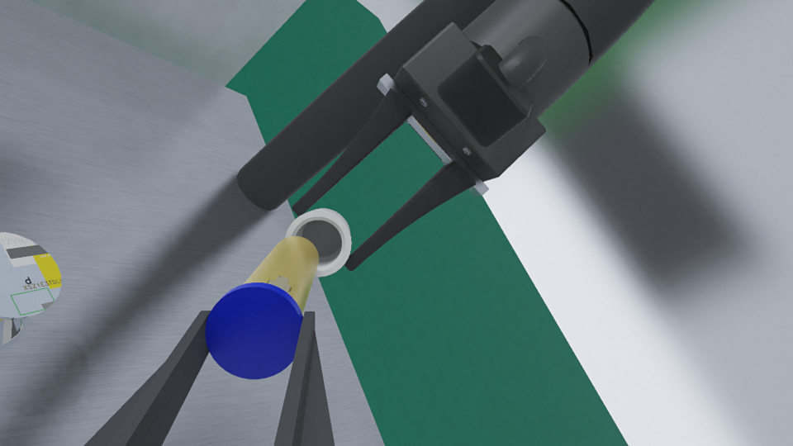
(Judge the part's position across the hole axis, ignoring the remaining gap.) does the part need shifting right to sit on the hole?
yes

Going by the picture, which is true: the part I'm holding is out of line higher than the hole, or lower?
lower

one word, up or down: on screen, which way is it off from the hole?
down

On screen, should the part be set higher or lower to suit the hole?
higher

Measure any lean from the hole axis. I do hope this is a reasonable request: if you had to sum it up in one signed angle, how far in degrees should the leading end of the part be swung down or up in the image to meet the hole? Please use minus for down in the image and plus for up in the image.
-4°
